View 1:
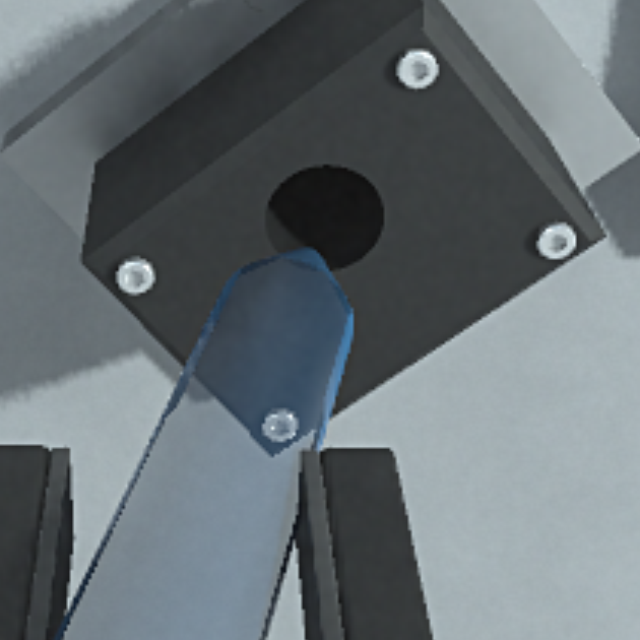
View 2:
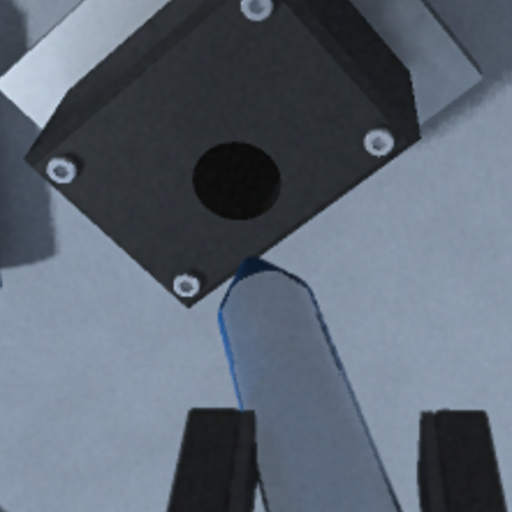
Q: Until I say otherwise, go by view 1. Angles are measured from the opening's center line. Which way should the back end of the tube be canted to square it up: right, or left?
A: It should be canted right.

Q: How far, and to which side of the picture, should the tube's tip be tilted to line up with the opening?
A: 14° to the left

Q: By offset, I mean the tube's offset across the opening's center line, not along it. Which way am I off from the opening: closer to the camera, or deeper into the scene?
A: Closer to the camera.

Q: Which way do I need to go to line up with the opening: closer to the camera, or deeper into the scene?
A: Deeper into the scene.

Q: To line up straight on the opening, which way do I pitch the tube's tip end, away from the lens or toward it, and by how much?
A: Toward the lens, 3°

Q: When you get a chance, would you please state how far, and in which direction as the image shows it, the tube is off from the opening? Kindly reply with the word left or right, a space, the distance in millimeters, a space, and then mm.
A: left 3.2 mm
